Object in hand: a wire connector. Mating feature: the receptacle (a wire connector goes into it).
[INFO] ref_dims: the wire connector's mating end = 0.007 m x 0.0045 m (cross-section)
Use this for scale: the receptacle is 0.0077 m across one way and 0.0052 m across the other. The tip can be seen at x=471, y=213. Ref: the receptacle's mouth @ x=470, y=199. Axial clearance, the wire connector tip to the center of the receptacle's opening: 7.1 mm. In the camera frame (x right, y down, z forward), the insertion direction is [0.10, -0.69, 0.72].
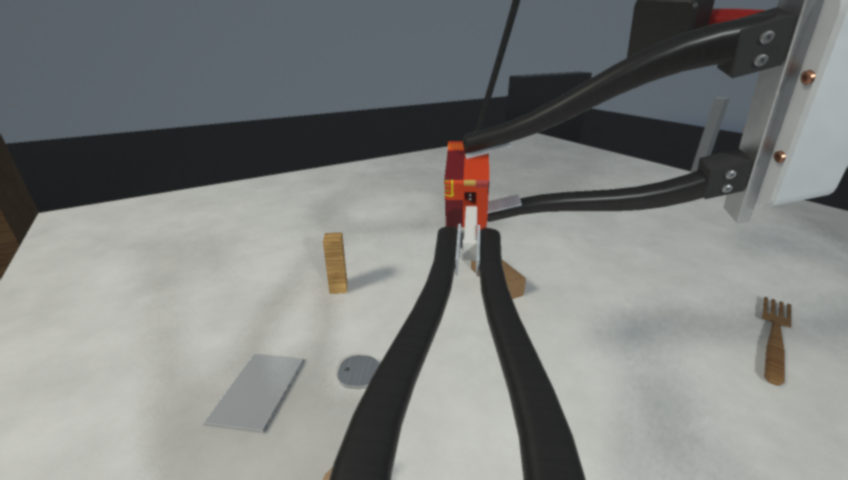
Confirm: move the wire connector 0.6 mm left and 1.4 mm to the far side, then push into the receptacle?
Not yet. That move goes the wrong way. Tilt the wire connector's rear end 4° to the far side, pivoting on its tip. Move the wire connector 0.6 mm left and 1.4 mm to the near side. Then push it straight in.
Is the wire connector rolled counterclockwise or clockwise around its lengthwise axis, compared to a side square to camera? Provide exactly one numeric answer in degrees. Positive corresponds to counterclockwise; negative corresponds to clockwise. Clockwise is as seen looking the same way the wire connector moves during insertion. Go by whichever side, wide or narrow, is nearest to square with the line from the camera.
0
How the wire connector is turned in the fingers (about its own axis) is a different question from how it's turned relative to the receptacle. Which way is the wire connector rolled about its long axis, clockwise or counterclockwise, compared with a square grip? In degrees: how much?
0°
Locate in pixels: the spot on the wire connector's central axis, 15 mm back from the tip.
x=470, y=236
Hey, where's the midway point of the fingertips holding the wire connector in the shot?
x=468, y=232
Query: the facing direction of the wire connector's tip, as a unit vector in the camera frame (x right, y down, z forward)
[0.11, -0.64, 0.76]
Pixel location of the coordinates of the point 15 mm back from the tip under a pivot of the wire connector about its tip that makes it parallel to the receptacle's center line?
x=470, y=238
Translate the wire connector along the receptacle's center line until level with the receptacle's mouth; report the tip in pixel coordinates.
x=471, y=202
